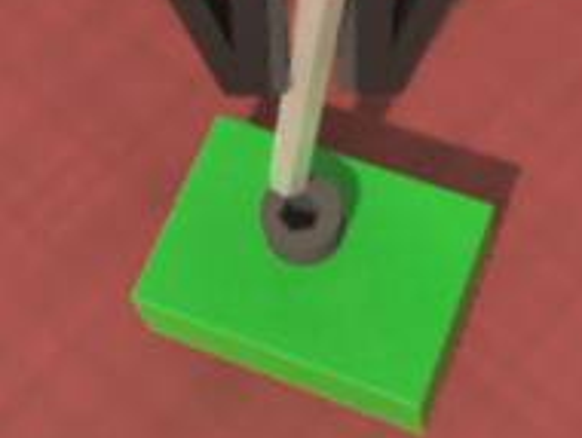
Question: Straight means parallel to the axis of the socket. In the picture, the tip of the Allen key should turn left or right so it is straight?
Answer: right
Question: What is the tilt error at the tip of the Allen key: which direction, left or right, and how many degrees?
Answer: Left, 11°
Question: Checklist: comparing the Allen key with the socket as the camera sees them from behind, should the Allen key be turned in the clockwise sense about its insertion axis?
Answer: Yes
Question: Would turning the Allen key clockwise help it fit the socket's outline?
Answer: Yes.
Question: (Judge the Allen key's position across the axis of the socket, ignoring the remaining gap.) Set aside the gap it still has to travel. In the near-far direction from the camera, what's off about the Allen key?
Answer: It's too far from the camera.
